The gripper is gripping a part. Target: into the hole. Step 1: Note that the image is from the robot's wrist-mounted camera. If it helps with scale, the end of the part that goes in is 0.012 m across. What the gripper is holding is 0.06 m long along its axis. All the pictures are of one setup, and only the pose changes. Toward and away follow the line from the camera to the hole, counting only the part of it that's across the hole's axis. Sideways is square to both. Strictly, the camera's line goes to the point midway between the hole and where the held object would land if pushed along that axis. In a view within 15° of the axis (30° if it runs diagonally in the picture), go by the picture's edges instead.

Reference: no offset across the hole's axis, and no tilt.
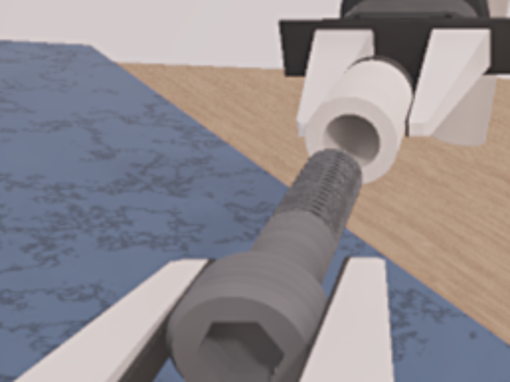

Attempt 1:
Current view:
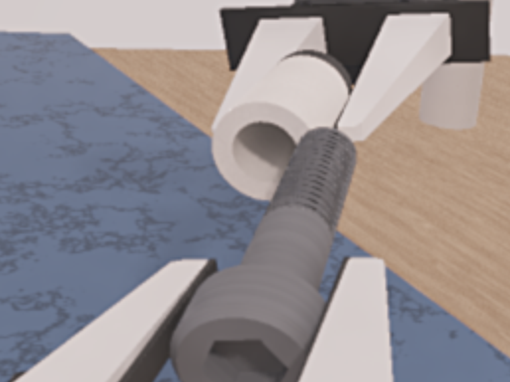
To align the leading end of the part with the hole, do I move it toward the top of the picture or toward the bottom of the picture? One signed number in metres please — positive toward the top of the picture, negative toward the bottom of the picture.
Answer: -0.0003

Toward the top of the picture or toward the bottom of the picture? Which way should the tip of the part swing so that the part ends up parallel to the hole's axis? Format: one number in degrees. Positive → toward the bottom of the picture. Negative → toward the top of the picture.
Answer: +5

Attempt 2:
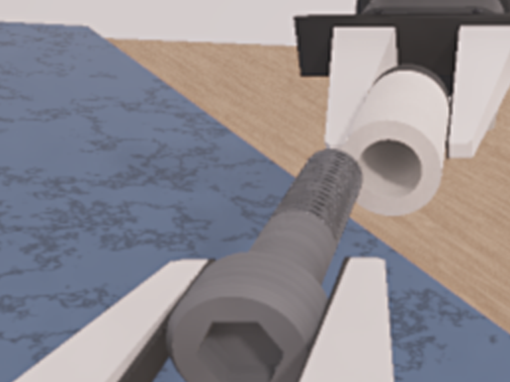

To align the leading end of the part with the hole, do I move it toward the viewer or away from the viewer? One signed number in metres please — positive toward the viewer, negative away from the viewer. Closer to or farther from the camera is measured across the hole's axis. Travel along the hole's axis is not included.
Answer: +0.0045

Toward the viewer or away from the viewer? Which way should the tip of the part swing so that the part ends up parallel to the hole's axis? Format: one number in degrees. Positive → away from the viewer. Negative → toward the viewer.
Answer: -2

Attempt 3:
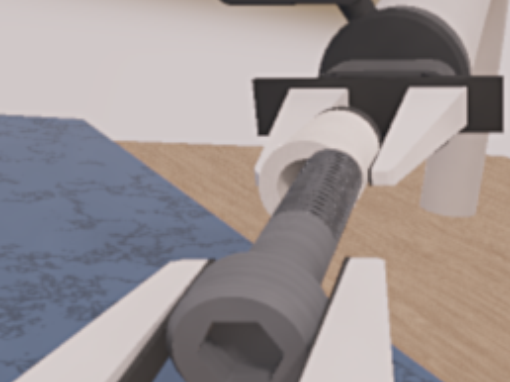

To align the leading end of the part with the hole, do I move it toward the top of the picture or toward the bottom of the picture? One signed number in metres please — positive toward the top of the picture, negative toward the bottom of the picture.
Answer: -0.0052

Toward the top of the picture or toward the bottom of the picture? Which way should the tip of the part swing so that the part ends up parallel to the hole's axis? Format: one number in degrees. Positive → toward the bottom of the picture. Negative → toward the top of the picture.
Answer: +6

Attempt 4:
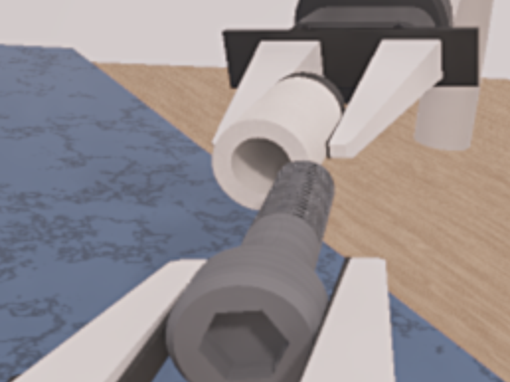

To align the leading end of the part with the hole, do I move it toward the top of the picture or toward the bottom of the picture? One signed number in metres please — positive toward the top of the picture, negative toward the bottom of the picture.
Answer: +0.0004

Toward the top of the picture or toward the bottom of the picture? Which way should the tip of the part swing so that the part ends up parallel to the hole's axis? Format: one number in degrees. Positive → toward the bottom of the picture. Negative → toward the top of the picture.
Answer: -3

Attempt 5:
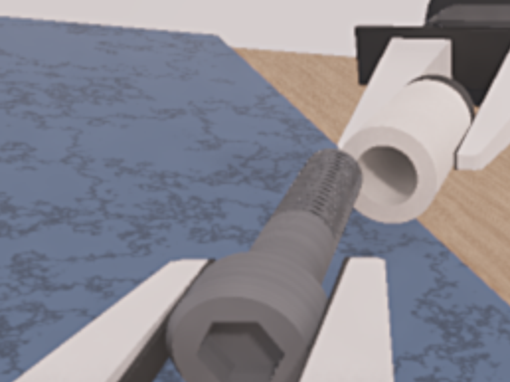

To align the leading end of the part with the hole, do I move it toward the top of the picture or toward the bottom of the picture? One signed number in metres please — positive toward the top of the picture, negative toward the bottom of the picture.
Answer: -0.0005
